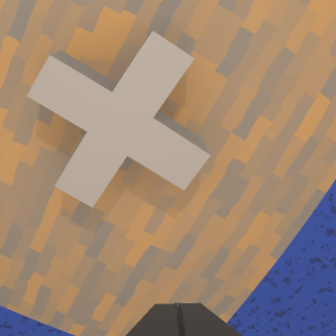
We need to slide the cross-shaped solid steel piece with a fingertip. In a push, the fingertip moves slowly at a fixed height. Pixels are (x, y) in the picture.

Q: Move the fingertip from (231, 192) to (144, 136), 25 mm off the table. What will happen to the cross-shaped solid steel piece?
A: It slides along with almost no turn.
